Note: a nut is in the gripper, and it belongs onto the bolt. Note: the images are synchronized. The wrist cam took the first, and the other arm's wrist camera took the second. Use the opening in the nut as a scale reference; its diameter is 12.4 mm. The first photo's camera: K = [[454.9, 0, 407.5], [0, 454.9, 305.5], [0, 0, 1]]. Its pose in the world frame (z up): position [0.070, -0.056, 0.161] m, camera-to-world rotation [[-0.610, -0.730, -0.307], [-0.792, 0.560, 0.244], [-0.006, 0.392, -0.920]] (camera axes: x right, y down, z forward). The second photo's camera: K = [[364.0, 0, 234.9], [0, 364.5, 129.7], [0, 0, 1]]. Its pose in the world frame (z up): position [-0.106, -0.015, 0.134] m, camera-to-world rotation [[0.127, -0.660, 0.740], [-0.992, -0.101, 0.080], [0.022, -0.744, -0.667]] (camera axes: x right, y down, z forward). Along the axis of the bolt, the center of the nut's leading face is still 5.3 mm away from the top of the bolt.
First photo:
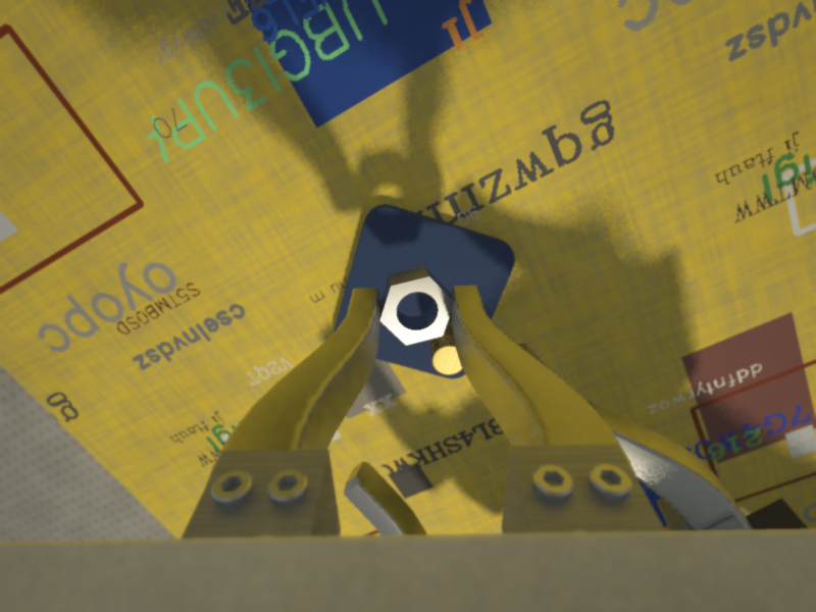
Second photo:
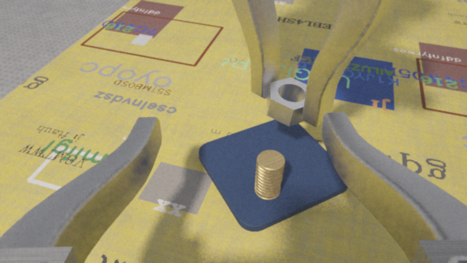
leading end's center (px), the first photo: (413, 298)
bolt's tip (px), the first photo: (449, 360)
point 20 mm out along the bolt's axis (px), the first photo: (454, 393)
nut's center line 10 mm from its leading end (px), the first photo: (417, 311)
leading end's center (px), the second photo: (287, 109)
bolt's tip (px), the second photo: (271, 159)
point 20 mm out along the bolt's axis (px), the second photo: (275, 122)
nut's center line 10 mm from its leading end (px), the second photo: (291, 93)
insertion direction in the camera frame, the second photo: [-0.02, 0.74, 0.67]
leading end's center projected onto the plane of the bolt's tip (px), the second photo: (286, 118)
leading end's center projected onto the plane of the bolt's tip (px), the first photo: (413, 292)

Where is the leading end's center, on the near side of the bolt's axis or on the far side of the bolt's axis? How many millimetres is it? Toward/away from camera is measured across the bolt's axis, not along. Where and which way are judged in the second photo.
far side, 28 mm

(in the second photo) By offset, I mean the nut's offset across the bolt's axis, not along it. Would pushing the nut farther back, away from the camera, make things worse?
Yes

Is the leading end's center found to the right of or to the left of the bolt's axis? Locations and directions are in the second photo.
right

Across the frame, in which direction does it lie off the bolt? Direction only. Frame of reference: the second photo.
right

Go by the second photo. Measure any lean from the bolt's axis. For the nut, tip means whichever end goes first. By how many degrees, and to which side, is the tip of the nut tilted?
5° to the left

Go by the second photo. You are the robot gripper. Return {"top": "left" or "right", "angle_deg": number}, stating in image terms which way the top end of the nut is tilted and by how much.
{"top": "right", "angle_deg": 5}

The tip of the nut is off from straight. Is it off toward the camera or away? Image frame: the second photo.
away

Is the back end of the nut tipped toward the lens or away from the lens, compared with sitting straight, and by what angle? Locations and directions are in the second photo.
Toward the lens, 3°

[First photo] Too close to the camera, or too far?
Too close.

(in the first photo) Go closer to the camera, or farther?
Farther.
